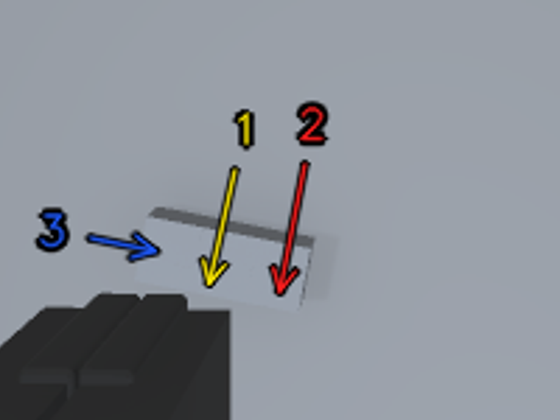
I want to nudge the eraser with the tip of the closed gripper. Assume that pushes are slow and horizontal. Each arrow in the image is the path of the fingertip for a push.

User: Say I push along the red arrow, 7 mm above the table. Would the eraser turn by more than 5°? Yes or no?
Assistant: Yes
